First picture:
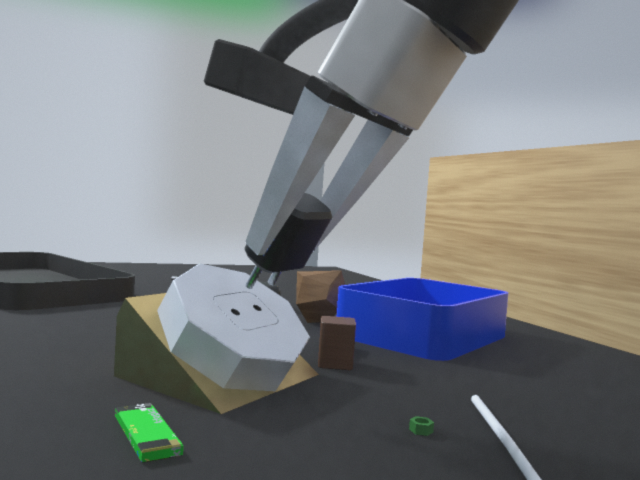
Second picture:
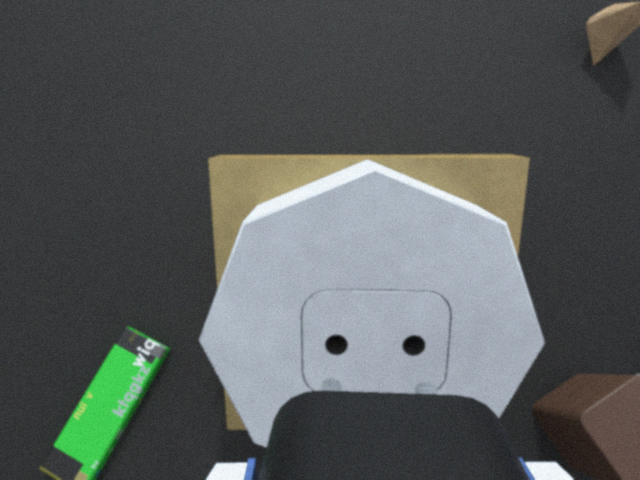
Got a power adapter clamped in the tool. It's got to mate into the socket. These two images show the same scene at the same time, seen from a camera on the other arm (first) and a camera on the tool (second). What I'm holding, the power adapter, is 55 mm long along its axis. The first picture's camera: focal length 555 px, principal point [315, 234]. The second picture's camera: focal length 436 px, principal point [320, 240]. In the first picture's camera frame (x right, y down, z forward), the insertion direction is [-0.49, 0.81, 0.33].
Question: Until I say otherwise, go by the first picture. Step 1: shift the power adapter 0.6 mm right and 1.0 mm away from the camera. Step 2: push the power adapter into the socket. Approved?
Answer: Yes. It's already straight, so go ahead.
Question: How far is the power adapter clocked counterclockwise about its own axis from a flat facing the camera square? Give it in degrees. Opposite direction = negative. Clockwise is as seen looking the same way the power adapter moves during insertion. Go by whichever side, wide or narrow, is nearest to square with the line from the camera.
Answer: -31
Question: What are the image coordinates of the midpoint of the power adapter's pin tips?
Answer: [259, 285]
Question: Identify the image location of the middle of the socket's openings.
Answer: [246, 309]
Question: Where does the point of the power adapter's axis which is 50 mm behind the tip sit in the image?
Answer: [301, 209]
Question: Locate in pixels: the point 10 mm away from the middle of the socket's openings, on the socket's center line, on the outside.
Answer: [254, 296]
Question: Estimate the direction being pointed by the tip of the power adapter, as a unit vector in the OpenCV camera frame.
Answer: [-0.46, 0.81, 0.35]
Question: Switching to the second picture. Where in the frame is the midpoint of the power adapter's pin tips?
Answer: [377, 387]
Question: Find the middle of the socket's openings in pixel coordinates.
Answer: [375, 345]
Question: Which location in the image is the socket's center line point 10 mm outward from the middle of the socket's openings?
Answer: [379, 367]
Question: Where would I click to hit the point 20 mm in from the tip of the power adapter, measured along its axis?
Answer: [385, 458]
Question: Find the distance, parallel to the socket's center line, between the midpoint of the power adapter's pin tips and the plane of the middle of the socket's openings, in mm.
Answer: 17.9 mm
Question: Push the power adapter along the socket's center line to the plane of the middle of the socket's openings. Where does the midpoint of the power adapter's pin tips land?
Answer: [370, 345]
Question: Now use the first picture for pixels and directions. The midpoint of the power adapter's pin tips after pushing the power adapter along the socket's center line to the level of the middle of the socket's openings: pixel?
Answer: [245, 310]
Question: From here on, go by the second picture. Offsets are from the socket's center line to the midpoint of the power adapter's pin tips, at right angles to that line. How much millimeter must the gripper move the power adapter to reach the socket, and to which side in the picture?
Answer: 1.2 mm to the right
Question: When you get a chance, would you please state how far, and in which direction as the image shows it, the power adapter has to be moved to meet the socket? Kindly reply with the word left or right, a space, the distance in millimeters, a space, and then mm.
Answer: right 1.2 mm
